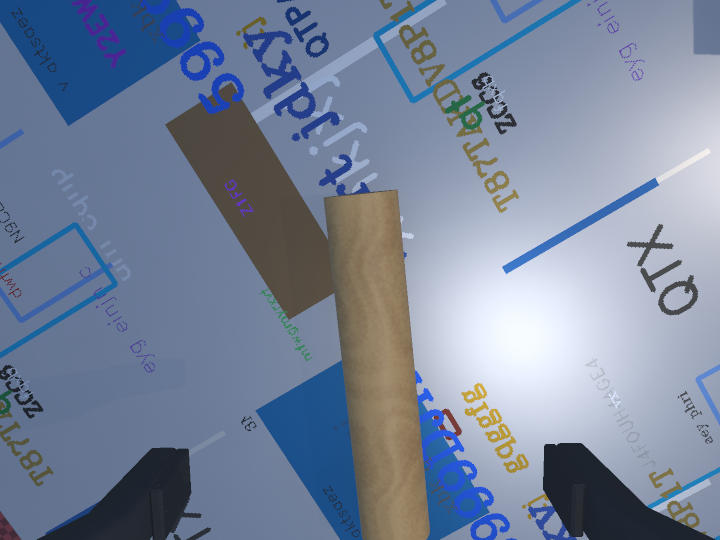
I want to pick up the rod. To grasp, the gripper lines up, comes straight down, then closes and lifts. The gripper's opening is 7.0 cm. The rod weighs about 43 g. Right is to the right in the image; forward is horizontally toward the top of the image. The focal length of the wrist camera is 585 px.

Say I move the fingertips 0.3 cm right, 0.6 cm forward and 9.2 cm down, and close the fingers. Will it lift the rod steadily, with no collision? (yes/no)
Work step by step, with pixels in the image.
Open fingertips: (275, 328) and (473, 325)
Their height above the table: 2.2 cm
Way in: clear.
The fingers overlap it by 0.5 cm from their tips.
They meet a corner or a slope.
That's too steep for friction to hold.
Answer: no

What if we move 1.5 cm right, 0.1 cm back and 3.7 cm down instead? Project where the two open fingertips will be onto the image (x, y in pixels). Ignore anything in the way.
(287, 406) and (555, 403)

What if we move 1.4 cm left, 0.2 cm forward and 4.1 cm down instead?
(181, 390) and (442, 387)

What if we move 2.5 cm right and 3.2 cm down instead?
(325, 409) and (603, 406)
